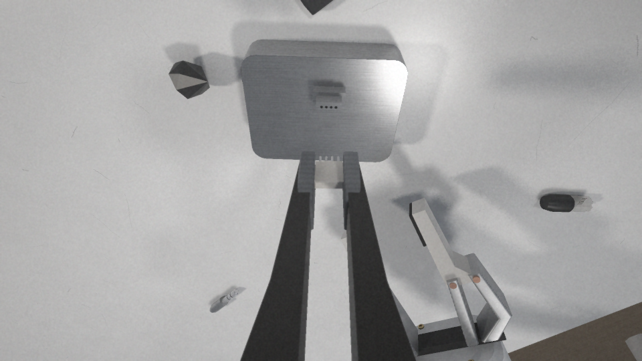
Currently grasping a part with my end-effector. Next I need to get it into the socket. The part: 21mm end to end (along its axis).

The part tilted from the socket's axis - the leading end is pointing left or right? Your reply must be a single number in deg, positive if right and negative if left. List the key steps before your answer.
Leading end at (329, 157)
20 mm back along its center line: (328, 184)
If it were straight, that would be at (329, 189)
The difference has a component of 0.2 px left
At about 2.58 px/mm, that's 0.2 / 2.58 = 0.1 mm
Its rear end leans asin(0.1 / 20) = 0° that way
So: 0
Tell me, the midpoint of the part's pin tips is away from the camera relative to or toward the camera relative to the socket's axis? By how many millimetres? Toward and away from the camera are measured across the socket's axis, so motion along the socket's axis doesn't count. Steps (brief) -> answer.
Leading end at (329, 157), socket at (328, 107)
Gap along the axis ≈ 42.6 mm
Pushed straight in, it lands at (329, 106)
Its miss has a component of 1.4 px toward the camera
Scale that way ≈ 1.67 px/mm
Offset = 1.4 / 1.67 = 0.8 mm
So: Toward, 0.8 mm
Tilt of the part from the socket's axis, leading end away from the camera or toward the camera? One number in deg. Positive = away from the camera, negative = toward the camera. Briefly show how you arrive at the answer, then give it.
If it were straight, the part would be seen about 39° from end-on
It's seen about 32° from end-on
Its rear end leans 39 - 32 = 7° toward the camera, so its leading end points away from the camera
So: 7
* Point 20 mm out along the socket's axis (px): (328, 128)
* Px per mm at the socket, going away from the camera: 1.7
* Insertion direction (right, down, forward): [0.02, -0.68, 0.73]
